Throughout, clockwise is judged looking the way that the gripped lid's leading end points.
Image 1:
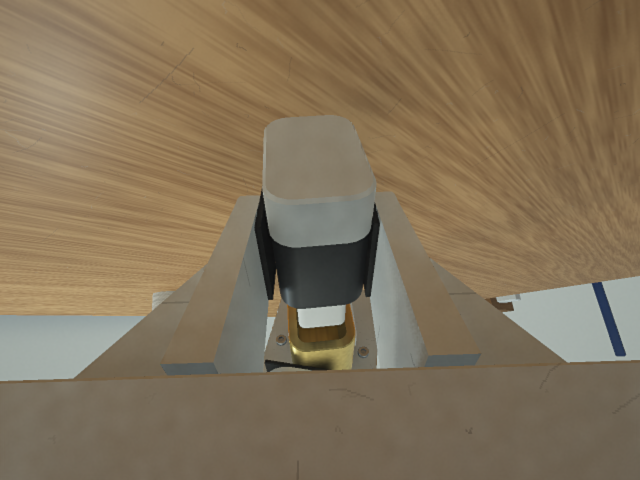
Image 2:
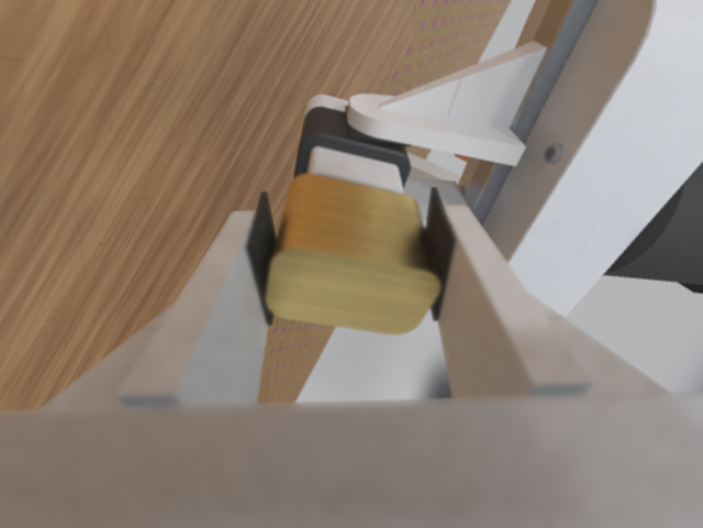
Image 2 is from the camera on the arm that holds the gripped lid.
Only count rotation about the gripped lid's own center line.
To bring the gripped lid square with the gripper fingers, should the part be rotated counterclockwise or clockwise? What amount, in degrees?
15.6° counterclockwise
